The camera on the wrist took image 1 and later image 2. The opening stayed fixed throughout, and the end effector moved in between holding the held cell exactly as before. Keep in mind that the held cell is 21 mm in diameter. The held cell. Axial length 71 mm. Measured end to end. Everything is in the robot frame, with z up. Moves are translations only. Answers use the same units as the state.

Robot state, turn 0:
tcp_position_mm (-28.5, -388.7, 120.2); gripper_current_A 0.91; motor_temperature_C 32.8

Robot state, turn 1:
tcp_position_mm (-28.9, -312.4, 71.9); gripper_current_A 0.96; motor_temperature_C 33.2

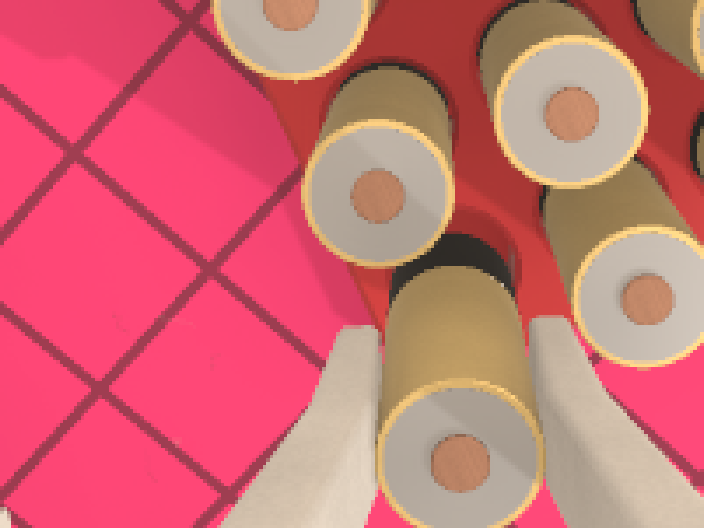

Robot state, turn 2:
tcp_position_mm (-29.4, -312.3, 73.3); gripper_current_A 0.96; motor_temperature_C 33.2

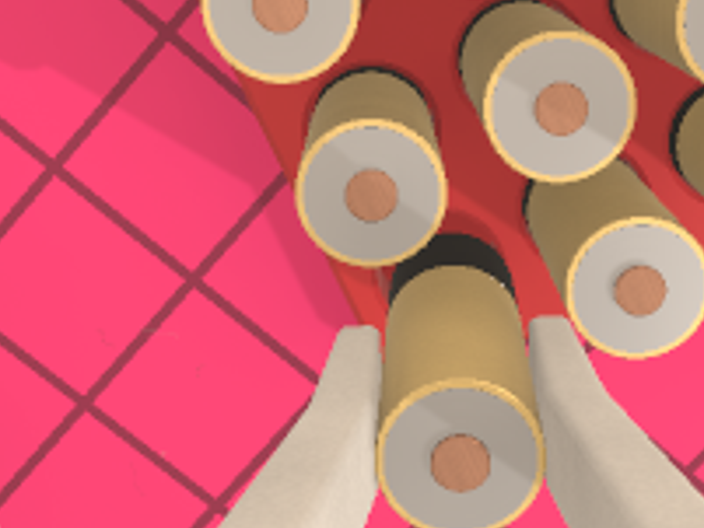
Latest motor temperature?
33.2 C
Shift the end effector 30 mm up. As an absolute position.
(-29.4, -312.3, 103.3)
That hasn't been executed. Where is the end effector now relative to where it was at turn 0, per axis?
(-0.9, 76.4, -46.9)
